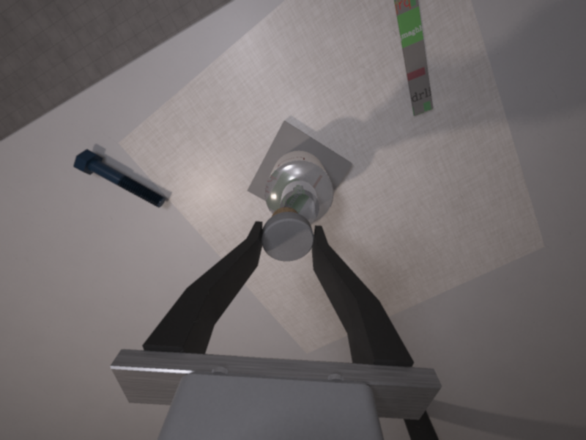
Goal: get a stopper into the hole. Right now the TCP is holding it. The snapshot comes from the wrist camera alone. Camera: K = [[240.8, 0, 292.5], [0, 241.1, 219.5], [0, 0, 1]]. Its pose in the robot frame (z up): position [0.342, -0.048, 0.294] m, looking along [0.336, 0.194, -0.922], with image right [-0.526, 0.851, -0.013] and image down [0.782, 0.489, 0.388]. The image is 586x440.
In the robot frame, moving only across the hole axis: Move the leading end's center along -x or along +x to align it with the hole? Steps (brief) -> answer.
Move right ≈ 10.2 mm, along [-0.50, 0.87, 0.00]
Move to the far side ≈ -3.0 mm, along [0.87, 0.50, 0.00]
x: 10.2 × -0.5 + -3.0 × 0.87 = -7.7 mm
=> -x
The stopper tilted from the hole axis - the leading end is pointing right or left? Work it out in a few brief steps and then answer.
Leading end at (285, 219)
20 mm back along its center line: (287, 235)
If it were straight, that would be at (284, 231)
The difference has a component of 3.4 px right
At about 1.56 px/mm, that's 3.4 / 1.56 = 2.2 mm
Its tail end leans asin(2.2 / 20) = 6° that way, so its leading end points left
=> left
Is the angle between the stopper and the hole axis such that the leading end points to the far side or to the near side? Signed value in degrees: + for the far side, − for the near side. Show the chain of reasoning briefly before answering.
If it were straight, the stopper would be seen about 23° from end-on
It's seen about 31° from end-on
Its tail end leans 31 - 23 = 8° to the far side, so its leading end points to the near side
=> -8
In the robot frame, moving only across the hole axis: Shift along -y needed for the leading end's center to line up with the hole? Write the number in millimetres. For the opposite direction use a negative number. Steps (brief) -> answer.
Move right ≈ 10.2 mm, along [-0.50, 0.87, 0.00]
Move to the far side ≈ -3.0 mm, along [0.87, 0.50, 0.00]
y: 10.2 × 0.87 + -3.0 × 0.5 = 7.4 mm
=> -7.4
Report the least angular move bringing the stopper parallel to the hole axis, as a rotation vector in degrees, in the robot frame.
[9, -4, 0]
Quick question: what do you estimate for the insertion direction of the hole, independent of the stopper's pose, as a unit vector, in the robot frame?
[0.00, 0.00, -1.00]
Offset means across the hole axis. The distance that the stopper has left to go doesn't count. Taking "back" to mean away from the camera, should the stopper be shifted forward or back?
forward
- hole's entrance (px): (299, 208)
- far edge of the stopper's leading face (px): (285, 231)
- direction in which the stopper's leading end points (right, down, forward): [-0.09, -0.51, 0.86]
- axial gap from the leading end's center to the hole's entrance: 16.4 mm
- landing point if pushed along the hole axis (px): (286, 211)
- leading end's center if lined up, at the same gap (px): (299, 216)
